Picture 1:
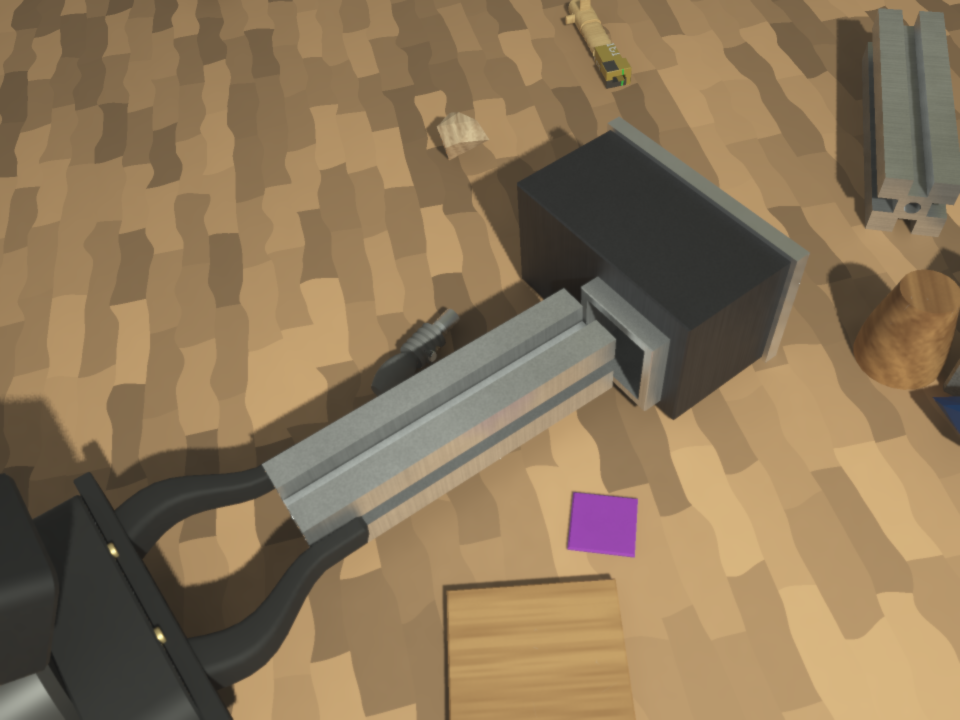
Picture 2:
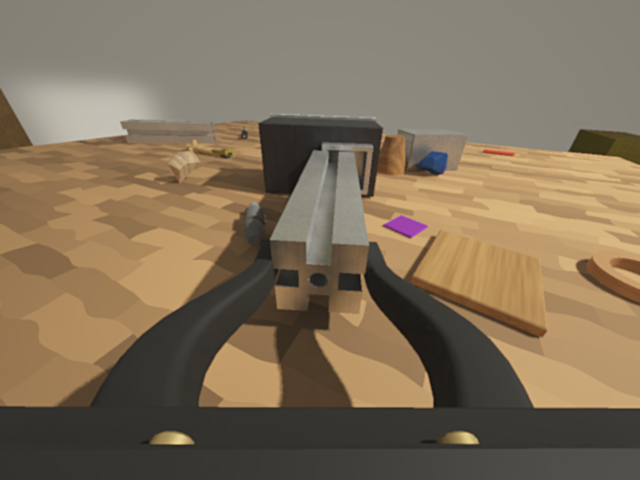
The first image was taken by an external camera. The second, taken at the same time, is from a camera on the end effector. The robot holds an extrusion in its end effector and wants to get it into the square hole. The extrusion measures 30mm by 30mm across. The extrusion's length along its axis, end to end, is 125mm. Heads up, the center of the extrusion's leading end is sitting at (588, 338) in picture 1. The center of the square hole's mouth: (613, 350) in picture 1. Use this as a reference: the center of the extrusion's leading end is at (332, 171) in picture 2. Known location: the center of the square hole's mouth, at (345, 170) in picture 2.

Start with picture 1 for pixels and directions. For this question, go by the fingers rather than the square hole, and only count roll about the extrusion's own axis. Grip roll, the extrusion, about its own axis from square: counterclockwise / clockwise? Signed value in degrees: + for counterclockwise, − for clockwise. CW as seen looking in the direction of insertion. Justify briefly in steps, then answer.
Across its leading end, its midline runs from (564, 313) to (614, 364)
Square in the fingers, that would run from (564, 313) to (614, 364)
So it's rolled about 0°
=> 0
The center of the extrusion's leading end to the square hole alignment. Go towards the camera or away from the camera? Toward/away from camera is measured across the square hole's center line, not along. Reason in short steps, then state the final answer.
Picture 1: leading end at (588, 338), square hole at (613, 350)
Picture 2: leading end at (332, 171), square hole at (345, 170)
Let g be the gap along the axis, d the offset away from picture 1's camera, and s the offset downward in picture 1
s ≈ -8.8 mm
In picture 1 it looks 5.0 mm out along the axis: 0.91 g + 0.42 d + 0.01 s = 5.0
In picture 2 it looks -9.9 mm across the axis (right is positive): -0.66 d + 0.75 s = -9.9
Solving: g = 3.3 mm, d = 5.0 mm
=> Towards
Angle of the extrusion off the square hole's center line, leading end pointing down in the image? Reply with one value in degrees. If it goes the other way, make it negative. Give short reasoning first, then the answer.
Leading end at (588, 338)
50 mm back along its center line: (478, 405)
If it were straight, that would be at (481, 408)
The difference has a component of 4.2 px up in the image
At about 2.8 px/mm, that's 4.2 / 2.8 = 1.5 mm
Its tail end leans asin(1.5 / 50) = 2° that way, so its leading end points down in the image
=> 2
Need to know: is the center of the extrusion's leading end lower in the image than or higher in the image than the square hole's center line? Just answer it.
Higher
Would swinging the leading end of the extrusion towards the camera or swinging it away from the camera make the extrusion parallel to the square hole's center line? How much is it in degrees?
Away, 1 degree
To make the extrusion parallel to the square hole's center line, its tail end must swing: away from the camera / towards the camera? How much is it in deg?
Towards, 1 degree
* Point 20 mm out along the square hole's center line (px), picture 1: (571, 378)
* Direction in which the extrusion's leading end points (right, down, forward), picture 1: [0.83, -0.49, 0.28]
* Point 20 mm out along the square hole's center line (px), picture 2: (346, 178)
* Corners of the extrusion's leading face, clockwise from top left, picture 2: (313, 150), (354, 152), (350, 191), (313, 189)
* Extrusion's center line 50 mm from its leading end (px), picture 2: (329, 196)
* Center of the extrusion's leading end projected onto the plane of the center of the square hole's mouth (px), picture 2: (332, 170)
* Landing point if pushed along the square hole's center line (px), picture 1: (595, 333)
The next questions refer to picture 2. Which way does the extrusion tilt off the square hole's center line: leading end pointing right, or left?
Right
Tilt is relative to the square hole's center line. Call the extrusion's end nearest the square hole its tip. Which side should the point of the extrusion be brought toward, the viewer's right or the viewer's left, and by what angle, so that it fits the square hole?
The viewer's left, 2°
